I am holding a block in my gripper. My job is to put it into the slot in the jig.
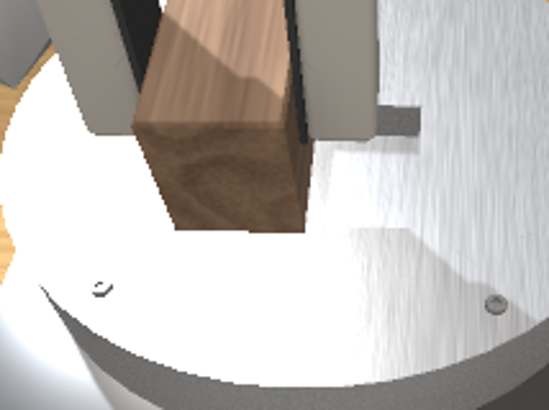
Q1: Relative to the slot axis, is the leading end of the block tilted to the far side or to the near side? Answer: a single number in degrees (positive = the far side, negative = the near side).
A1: +4

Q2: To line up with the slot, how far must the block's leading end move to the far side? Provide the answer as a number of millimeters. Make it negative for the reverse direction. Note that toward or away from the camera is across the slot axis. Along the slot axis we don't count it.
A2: +13.1

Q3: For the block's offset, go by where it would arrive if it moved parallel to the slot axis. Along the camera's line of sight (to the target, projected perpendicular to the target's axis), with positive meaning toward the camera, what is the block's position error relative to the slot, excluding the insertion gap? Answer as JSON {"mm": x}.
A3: {"mm": 13.1}

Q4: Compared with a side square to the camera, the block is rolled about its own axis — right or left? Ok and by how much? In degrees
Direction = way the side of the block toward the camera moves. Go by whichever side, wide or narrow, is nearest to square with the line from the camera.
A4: Left, 17°

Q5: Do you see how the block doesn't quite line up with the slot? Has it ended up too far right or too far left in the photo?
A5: It's ended up too far left.

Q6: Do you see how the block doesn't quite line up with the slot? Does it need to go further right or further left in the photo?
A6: It needs to go further right.
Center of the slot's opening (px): (357, 161)
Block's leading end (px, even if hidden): (252, 162)
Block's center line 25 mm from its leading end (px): (223, 49)
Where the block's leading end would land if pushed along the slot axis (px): (263, 215)
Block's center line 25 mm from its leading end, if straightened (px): (228, 42)
